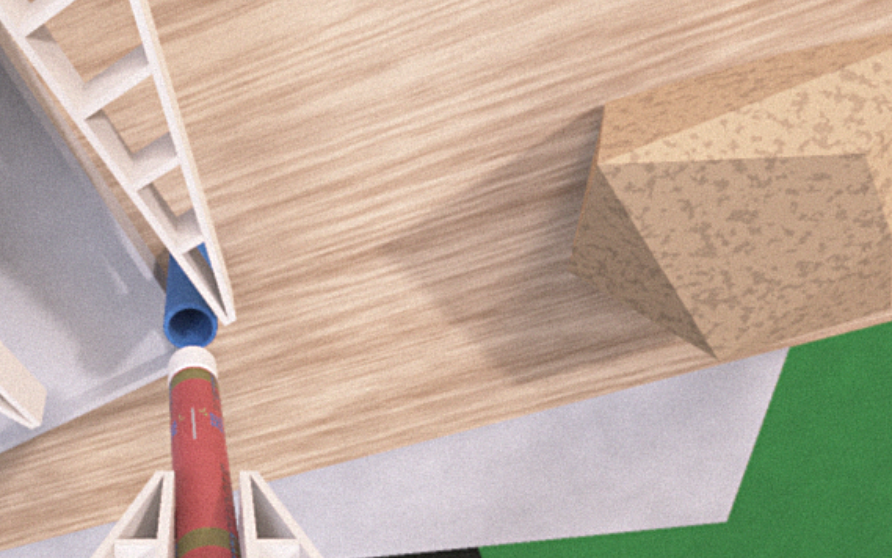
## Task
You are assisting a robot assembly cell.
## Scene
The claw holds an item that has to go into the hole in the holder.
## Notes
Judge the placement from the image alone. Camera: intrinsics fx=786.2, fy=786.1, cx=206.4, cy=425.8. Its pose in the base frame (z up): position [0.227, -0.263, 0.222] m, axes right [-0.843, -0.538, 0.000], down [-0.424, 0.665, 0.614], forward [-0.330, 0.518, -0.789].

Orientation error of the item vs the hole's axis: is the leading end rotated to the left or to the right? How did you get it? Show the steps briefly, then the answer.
Leading end at [191, 365]
50 mm back along its center line: [204, 510]
If it were straight, that would be at [187, 518]
The difference has a component of 16.1 px to the right
At about 5.56 px/mm, that's 16.1 / 5.56 = 2.9 mm
Its back end leans asin(2.9 / 50) = 3° that way, so its leading end points to the left
Answer: Left

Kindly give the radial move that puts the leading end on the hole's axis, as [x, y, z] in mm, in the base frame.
[-1.7, 4.1, 0.0]

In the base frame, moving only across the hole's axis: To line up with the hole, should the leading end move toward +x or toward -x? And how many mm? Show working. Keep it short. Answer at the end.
Move to the right ≈ -0.6 mm, along [-0.86, -0.51, 0.00]
Move further from the camera ≈ 4.4 mm, along [-0.51, 0.86, 0.00]
x: -0.6 × -0.86 + 4.4 × -0.51 = -1.7 mm
Answer: 1.7 mm -x

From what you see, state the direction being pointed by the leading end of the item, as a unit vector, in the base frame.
[0.03, 0.06, -1.00]

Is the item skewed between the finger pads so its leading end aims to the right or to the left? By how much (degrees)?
3 degrees left

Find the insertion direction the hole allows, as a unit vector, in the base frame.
[0.00, 0.00, -1.00]

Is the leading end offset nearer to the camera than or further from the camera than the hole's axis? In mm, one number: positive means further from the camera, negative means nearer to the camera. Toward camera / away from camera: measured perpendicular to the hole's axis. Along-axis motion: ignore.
-4.4

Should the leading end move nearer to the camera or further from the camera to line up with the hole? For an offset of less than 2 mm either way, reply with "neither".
Further

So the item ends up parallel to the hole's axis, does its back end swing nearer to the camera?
No

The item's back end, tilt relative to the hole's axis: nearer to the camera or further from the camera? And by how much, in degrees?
2 degrees nearer
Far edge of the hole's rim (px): [189, 347]
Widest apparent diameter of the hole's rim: 45 px
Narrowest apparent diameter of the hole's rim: 39 px
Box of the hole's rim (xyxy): [168, 308, 212, 347]
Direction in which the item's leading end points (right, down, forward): [-0.06, -0.59, 0.81]
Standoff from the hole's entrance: 23.8 mm
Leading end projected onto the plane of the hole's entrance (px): [193, 313]
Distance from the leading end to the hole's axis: 4.4 mm
